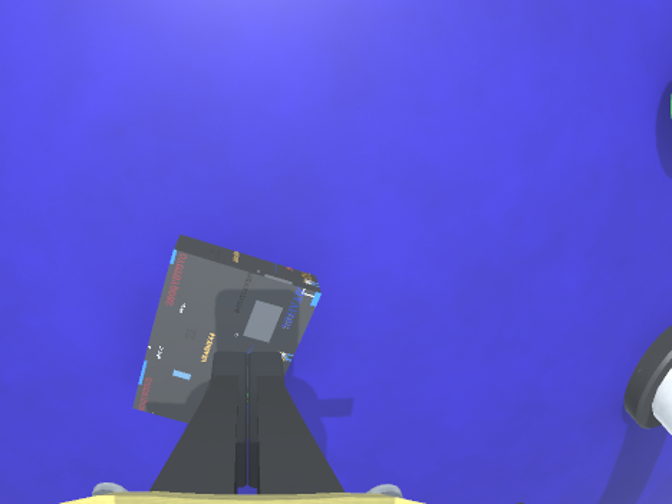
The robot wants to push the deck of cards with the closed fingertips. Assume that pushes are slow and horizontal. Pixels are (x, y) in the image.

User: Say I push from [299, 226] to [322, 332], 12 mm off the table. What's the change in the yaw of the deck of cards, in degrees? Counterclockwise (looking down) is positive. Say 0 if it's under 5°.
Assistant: -29
